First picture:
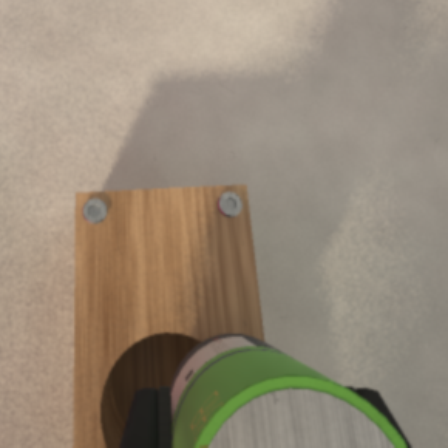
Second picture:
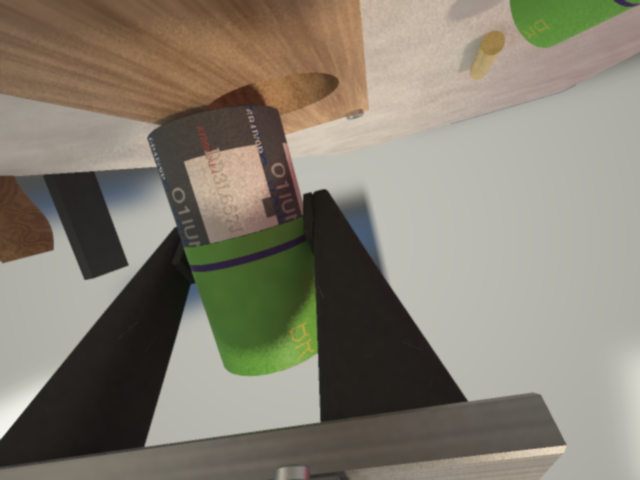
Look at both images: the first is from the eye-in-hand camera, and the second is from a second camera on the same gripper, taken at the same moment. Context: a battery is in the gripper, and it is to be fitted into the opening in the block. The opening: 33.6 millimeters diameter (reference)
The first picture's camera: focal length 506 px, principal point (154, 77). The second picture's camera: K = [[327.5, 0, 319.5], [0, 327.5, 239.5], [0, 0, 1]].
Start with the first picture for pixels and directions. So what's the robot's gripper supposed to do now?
Move the battery 15.9 mm left. Then slide it straight in.
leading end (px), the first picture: (236, 409)
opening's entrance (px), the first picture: (169, 409)
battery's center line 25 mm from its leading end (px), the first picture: (255, 440)
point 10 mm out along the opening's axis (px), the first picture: (170, 420)
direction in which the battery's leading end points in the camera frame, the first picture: [0.00, 0.37, 0.93]
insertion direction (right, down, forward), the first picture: [0.00, 0.37, 0.93]
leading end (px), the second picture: (216, 126)
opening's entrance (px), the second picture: (272, 101)
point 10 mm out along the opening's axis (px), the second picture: (283, 142)
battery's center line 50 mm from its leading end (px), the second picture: (269, 306)
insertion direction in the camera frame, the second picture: [-0.25, -0.95, -0.17]
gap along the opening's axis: 1.6 mm
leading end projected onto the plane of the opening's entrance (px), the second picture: (214, 119)
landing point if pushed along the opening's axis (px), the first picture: (235, 408)
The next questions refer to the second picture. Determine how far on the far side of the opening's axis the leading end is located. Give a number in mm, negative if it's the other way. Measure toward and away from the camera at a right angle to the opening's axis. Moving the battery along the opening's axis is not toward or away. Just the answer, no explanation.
4.7
